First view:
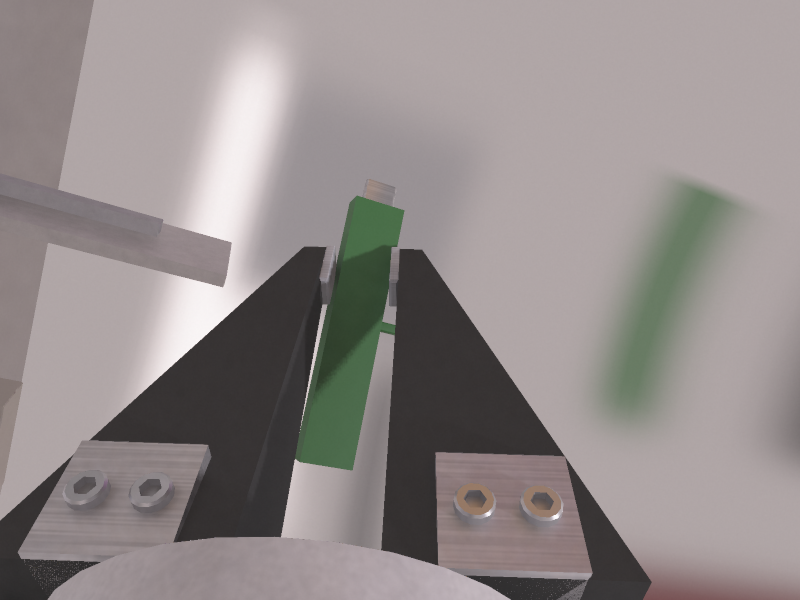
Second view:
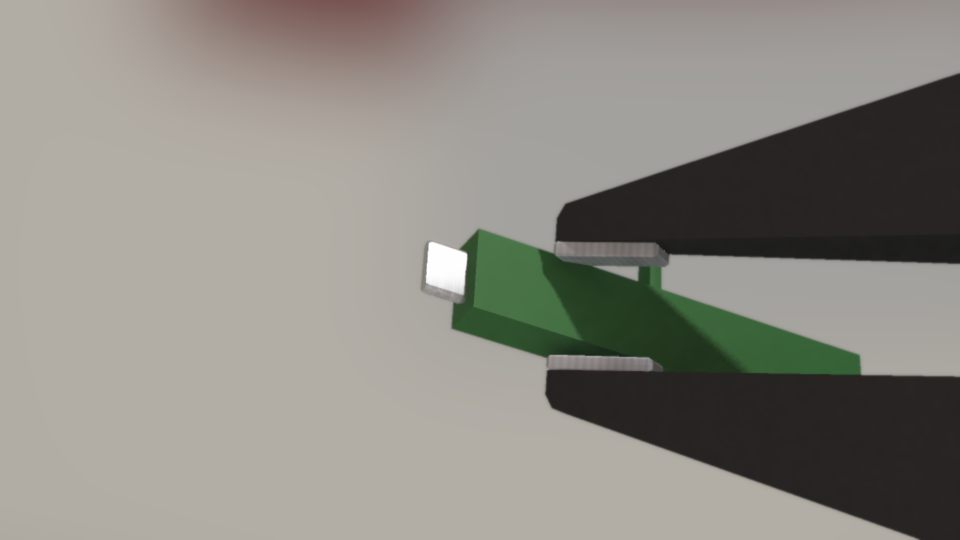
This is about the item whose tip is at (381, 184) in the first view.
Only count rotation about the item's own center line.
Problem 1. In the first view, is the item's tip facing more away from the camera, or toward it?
Away

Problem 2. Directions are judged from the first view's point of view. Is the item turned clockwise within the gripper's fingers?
Yes
